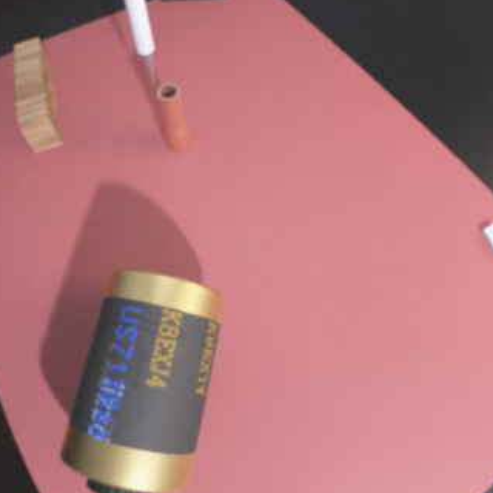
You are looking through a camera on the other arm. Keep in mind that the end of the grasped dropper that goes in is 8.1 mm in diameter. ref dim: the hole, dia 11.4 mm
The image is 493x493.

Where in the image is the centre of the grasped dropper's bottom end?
(153, 84)
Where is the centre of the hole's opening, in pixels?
(168, 91)
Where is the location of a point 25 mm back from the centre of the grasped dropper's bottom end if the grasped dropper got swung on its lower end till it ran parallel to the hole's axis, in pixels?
(147, 58)
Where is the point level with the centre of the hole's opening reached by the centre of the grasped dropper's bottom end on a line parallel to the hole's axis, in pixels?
(153, 85)
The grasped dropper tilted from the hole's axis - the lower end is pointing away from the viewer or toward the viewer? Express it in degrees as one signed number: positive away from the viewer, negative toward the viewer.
0
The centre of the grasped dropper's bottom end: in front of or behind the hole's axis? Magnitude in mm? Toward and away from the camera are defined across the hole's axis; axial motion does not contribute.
9 mm behind
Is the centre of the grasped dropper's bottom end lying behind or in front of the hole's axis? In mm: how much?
9 mm behind
